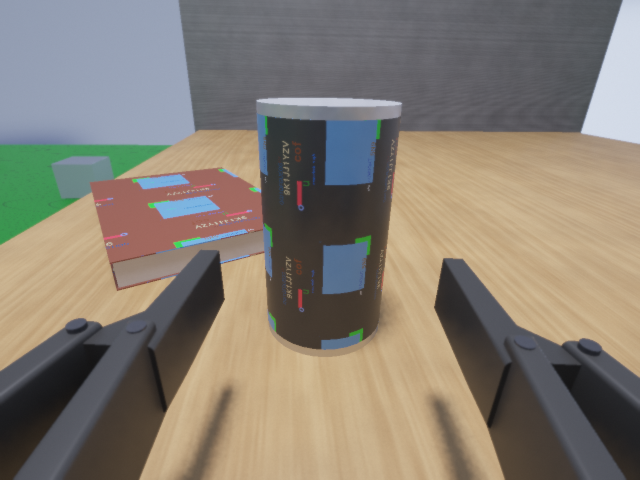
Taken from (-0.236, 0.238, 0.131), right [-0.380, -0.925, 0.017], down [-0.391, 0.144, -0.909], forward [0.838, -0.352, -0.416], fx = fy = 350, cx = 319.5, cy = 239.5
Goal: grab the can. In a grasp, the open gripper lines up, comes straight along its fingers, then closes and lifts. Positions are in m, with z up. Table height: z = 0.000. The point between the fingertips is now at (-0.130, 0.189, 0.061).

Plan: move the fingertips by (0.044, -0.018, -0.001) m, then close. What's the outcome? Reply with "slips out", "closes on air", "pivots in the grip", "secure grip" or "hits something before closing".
secure grip

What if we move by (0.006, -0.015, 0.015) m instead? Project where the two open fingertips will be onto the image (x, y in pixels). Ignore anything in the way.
(255, 230) and (465, 237)

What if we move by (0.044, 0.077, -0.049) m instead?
(51, 350) and (225, 358)

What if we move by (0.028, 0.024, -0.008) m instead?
(157, 271) and (347, 277)

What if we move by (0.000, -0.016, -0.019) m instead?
(266, 308) and (462, 315)

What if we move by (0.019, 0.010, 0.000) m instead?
(190, 259) and (387, 266)

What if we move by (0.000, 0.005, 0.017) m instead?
(203, 239) and (434, 246)

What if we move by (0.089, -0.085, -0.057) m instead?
(328, 265) and (439, 269)

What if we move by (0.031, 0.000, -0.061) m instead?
(225, 347) and (381, 353)
